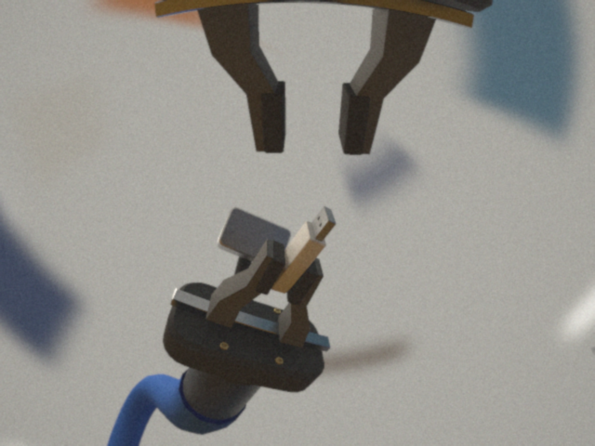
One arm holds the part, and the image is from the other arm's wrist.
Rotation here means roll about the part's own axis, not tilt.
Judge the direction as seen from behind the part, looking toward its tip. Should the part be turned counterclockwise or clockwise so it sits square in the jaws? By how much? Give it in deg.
counterclockwise, 6.0°

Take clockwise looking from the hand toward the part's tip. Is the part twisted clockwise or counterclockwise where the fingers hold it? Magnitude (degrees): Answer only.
clockwise, 6.0°

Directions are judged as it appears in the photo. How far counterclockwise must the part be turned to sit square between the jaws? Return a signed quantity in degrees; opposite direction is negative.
-6.0
